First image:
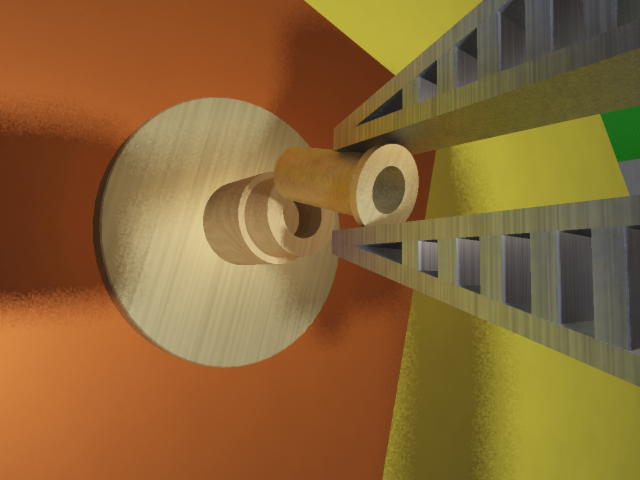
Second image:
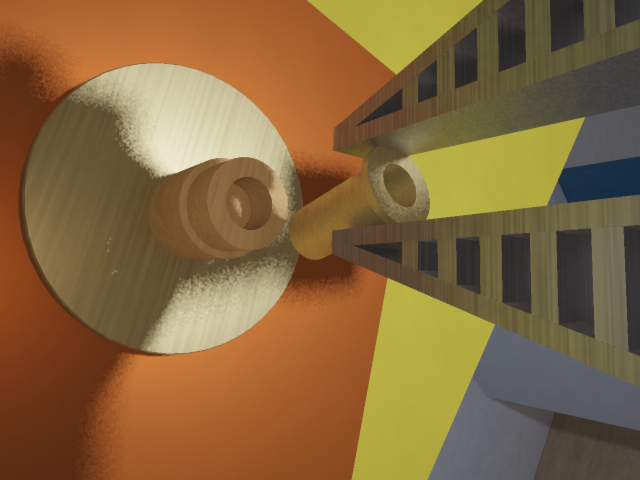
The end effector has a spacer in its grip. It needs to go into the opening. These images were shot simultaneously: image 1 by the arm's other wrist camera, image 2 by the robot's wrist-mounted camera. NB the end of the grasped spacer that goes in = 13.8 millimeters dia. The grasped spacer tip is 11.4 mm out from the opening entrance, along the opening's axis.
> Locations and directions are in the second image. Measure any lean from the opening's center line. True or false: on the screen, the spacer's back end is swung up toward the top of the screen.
True

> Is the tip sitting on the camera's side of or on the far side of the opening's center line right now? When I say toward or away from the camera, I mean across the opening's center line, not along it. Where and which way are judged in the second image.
far side

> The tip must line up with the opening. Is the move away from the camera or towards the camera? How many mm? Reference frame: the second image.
towards, 9.4 mm

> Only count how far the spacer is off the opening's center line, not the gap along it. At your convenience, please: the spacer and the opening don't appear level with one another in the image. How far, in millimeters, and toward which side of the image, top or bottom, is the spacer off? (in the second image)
Toward the bottom, 10.3 mm

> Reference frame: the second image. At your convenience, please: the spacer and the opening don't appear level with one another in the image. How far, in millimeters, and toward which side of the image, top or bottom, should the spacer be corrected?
Toward the top, 10.3 mm

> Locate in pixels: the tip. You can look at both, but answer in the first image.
[296, 173]

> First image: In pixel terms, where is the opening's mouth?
[303, 213]

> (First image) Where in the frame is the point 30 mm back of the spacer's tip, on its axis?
[383, 189]

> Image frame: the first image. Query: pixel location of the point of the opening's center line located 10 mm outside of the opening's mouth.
[325, 210]

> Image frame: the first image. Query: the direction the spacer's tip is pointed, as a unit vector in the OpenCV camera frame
[-0.63, -0.21, 0.74]

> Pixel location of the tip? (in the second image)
[310, 234]

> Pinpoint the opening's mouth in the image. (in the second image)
[250, 203]

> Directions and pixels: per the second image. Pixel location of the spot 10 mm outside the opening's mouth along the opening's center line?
[271, 198]

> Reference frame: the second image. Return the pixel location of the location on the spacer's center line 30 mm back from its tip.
[394, 188]

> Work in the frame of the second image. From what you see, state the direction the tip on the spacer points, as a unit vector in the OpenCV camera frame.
[-0.60, 0.32, 0.73]

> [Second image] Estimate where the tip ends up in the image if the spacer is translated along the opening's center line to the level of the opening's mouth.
[284, 236]

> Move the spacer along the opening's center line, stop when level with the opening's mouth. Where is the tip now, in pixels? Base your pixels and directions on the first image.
[270, 180]
